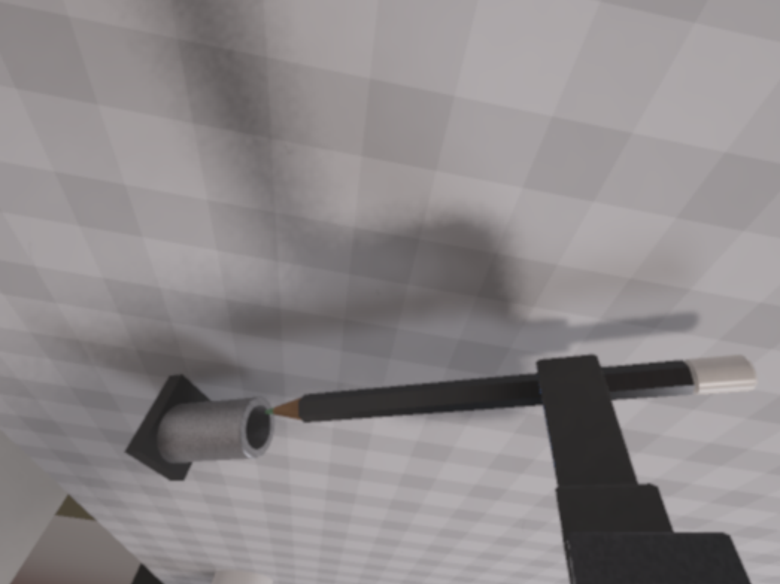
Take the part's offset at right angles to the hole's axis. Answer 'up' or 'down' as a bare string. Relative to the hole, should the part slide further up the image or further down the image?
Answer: down
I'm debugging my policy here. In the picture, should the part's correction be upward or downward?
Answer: Downward
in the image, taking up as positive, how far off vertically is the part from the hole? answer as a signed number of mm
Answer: +5.0 mm
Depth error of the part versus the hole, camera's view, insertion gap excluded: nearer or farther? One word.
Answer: nearer
